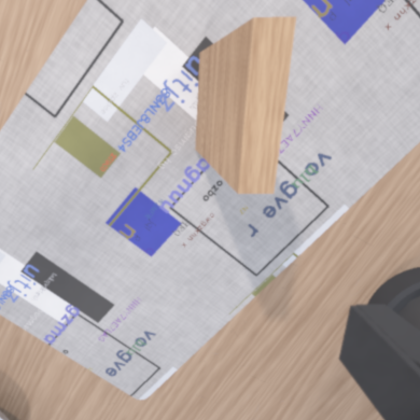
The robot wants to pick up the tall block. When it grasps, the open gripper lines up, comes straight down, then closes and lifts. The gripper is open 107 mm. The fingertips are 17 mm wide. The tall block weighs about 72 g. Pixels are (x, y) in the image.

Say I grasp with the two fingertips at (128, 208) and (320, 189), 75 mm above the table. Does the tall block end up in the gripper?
No
